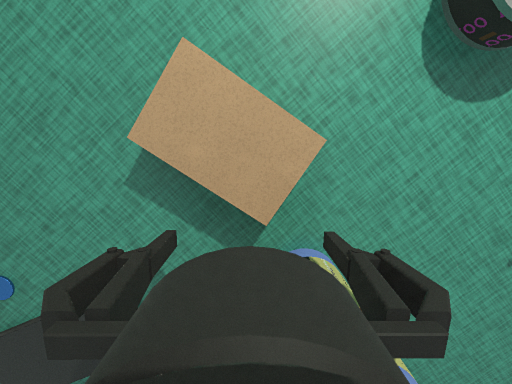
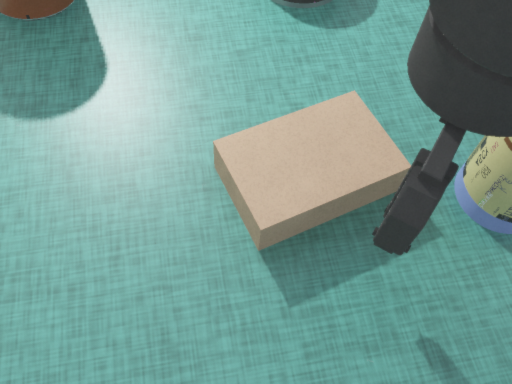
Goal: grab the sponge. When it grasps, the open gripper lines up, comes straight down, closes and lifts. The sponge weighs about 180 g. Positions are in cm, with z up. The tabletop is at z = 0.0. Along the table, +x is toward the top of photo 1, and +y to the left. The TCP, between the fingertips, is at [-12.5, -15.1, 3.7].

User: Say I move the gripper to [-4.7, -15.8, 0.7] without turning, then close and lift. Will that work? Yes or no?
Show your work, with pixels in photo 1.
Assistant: Open fingertips: [192, 122] and [326, 124]
Their height above the table: 0.7 cm
Way in: a finger hits the sponge at [173, 127].
Answer: No
